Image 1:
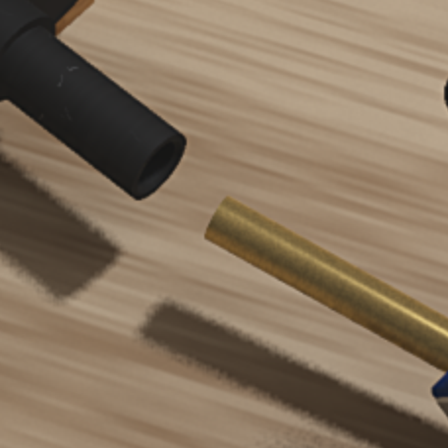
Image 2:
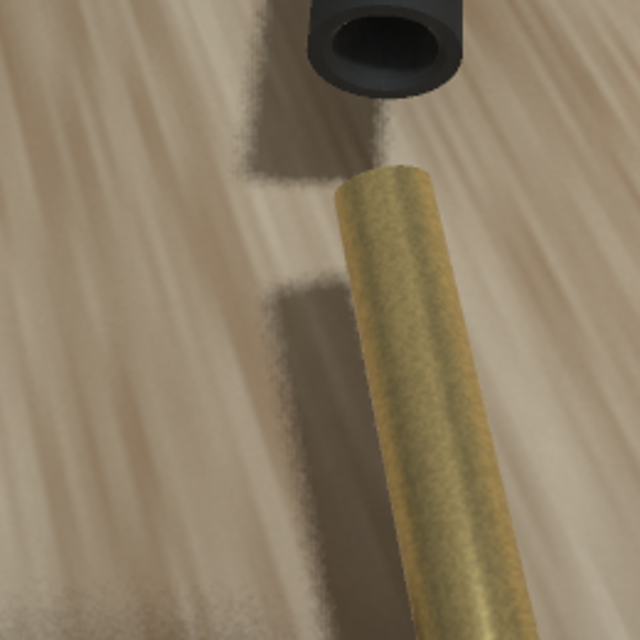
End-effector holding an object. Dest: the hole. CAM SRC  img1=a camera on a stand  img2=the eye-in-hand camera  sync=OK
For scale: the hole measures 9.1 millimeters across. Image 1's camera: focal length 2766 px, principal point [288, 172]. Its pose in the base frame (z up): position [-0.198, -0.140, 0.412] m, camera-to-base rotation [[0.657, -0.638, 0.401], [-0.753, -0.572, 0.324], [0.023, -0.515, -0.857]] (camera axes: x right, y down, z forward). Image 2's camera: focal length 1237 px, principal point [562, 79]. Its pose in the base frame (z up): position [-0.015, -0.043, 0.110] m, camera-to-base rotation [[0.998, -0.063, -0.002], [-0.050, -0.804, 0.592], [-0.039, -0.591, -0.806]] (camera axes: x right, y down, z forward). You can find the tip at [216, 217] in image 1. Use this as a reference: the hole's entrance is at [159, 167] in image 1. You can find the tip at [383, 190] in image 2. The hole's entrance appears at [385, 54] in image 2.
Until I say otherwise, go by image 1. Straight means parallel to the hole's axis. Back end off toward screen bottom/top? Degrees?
Toward screen top, 9°
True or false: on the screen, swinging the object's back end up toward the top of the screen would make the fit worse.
True
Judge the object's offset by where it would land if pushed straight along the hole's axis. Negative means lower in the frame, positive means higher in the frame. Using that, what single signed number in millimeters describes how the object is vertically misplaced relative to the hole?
-0.7 mm
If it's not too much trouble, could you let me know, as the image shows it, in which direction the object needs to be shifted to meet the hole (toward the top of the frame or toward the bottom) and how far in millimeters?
Toward the top of the frame, 0.7 mm
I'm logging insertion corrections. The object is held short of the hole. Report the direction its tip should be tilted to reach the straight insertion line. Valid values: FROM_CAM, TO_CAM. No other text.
FROM_CAM
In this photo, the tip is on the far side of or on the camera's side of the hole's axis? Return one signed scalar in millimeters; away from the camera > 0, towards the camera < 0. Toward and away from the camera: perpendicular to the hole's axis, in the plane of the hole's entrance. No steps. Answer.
1.6
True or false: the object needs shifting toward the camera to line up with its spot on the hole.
True
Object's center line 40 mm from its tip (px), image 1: [432, 337]
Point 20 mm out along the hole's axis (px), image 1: [251, 238]
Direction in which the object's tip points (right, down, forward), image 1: [-0.87, -0.48, 0.15]
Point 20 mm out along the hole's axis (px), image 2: [376, 262]
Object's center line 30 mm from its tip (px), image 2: [463, 570]
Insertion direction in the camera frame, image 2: [-0.05, -0.80, 0.59]
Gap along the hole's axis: 12.6 mm
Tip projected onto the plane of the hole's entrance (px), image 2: [388, 66]
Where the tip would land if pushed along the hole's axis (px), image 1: [159, 172]
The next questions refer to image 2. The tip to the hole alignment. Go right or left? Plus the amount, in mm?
Left, 0.3 mm
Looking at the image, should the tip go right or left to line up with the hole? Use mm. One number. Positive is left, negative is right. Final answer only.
0.3
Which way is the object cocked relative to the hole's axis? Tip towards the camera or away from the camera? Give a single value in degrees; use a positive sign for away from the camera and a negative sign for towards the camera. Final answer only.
-4
